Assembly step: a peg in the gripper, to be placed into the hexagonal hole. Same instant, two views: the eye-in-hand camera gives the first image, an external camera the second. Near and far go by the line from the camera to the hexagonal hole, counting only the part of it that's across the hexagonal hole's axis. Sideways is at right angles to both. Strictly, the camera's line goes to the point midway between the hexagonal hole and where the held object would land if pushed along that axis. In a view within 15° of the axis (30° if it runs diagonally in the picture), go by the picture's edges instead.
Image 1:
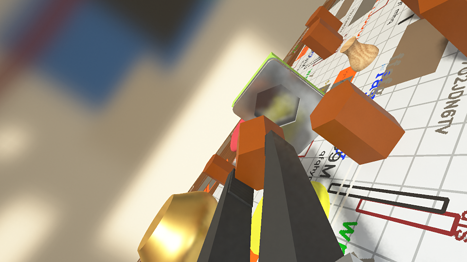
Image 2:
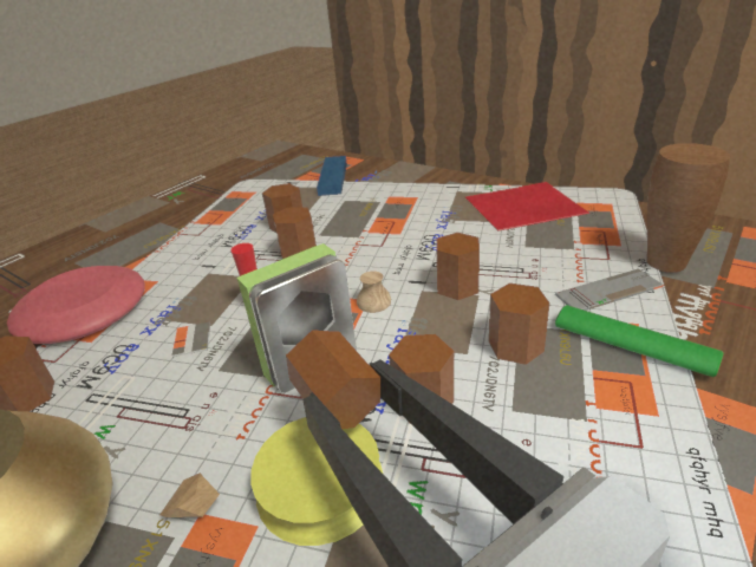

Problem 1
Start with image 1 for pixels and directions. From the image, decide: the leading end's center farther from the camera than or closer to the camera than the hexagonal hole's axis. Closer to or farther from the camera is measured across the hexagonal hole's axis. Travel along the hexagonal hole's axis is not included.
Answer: farther
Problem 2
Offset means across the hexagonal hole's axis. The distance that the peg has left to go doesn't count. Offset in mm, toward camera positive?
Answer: -8 mm
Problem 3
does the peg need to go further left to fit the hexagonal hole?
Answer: no
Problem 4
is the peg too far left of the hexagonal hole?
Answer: yes
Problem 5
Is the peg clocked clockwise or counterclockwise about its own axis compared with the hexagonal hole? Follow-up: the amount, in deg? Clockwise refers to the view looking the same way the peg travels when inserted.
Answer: clockwise, 2 degrees
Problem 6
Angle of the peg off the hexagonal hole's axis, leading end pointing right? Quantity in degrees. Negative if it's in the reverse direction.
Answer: -3
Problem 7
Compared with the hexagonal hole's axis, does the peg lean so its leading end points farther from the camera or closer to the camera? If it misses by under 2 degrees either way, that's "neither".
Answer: closer
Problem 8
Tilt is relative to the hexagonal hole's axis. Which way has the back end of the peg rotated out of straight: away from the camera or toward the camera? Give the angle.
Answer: Away from the camera, 6°
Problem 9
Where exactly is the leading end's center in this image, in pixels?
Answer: (259, 136)
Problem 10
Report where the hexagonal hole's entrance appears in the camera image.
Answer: (276, 107)
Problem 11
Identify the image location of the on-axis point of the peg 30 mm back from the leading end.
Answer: (261, 161)
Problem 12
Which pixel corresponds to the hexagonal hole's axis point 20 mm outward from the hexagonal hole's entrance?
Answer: (277, 116)
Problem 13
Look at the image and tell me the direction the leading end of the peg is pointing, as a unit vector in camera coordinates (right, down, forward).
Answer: [0.05, -0.52, 0.85]
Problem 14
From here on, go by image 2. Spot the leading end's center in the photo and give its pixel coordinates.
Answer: (314, 355)
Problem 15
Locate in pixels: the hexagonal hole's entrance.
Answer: (307, 319)
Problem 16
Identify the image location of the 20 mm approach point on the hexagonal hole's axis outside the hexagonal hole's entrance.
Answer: (324, 335)
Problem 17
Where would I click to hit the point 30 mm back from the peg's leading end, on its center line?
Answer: (343, 392)
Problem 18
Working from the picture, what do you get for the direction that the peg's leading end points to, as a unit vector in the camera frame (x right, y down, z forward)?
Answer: [-0.55, -0.51, 0.66]
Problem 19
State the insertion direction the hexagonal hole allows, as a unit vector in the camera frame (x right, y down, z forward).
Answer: [-0.58, -0.40, 0.71]
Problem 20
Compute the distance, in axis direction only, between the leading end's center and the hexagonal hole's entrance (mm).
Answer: 37 mm
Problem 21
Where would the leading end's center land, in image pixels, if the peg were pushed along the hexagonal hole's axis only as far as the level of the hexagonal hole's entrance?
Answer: (282, 322)
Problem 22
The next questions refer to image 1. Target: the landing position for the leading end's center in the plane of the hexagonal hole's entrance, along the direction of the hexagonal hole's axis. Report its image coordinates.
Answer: (260, 117)
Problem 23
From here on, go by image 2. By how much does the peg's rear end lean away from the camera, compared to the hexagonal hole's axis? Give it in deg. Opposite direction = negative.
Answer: 5
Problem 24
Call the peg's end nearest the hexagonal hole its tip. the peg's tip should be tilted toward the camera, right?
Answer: no
